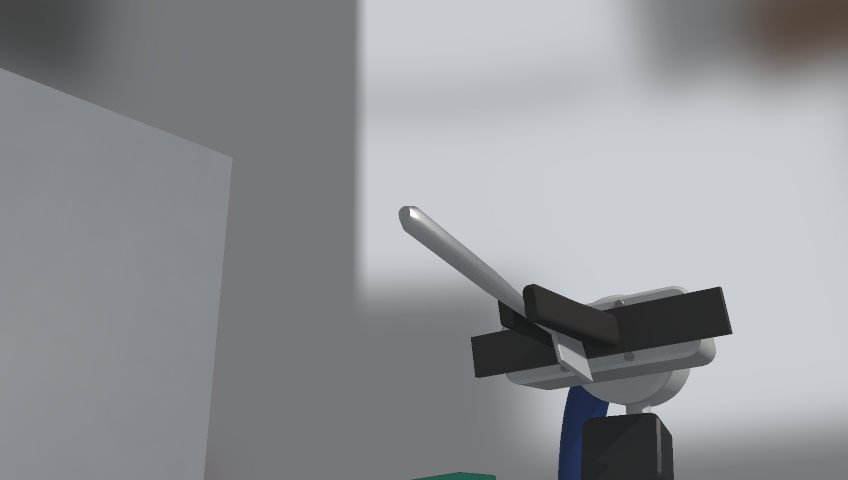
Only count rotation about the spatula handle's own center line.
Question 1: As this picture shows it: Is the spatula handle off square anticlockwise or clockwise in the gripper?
Anticlockwise
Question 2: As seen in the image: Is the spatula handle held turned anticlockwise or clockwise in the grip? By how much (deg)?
9° anticlockwise
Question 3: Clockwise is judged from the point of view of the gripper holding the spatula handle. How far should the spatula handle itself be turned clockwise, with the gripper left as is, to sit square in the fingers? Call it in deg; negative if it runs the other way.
-9
